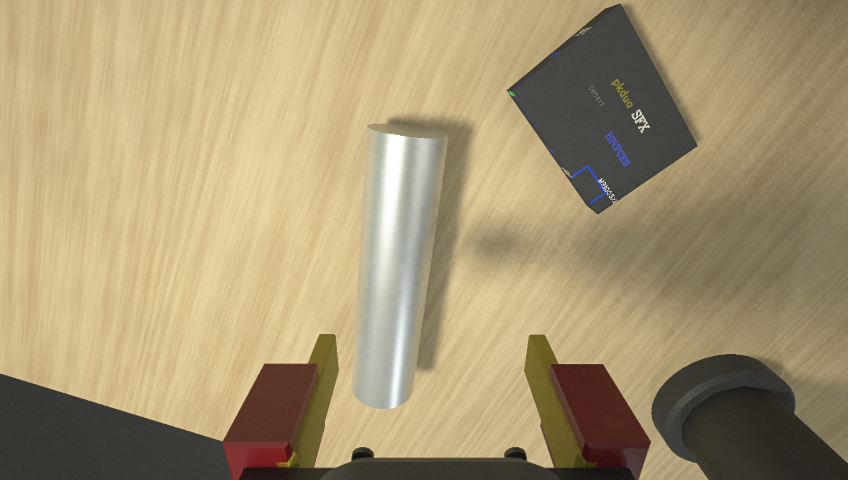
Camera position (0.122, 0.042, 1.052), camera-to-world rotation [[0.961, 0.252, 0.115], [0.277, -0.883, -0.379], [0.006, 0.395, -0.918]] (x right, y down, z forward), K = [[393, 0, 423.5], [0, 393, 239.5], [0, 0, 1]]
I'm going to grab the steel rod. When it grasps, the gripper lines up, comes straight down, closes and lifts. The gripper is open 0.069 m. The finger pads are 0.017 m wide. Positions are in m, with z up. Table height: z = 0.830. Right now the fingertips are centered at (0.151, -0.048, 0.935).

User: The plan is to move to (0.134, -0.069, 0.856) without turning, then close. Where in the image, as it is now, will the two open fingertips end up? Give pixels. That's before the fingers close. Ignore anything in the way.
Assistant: (327, 281) and (449, 282)

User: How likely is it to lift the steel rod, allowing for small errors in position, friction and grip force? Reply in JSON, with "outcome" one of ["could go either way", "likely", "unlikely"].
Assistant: {"outcome": "unlikely"}

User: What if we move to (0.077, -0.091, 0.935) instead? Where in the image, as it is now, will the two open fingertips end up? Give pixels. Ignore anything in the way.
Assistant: (128, 394) and (306, 394)

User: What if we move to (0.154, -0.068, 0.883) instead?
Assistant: (355, 315) and (491, 315)

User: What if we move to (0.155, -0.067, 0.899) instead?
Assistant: (353, 332) and (499, 333)

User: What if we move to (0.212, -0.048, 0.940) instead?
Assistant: (495, 394) and (678, 394)

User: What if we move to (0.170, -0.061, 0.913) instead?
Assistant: (384, 350) and (541, 350)

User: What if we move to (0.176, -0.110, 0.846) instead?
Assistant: (383, 343) and (490, 344)

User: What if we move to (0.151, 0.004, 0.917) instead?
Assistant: (375, 206) and (566, 207)

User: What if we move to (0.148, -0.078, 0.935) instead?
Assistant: (315, 408) and (489, 408)
